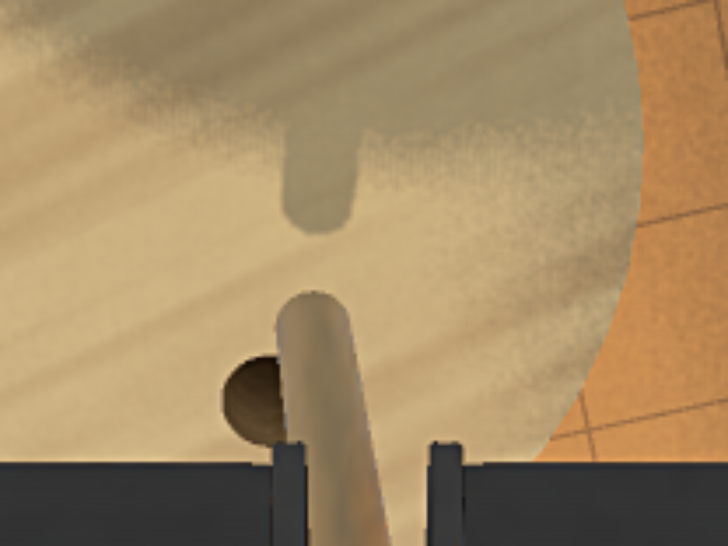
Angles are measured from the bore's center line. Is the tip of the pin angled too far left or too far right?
Too far left

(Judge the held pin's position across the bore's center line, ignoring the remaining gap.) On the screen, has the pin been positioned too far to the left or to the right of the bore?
It has been positioned too far to the right.

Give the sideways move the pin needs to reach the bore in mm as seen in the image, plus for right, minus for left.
-2.2 mm

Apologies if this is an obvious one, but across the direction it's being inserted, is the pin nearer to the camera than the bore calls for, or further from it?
nearer

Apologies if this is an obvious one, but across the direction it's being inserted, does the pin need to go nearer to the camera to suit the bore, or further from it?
further
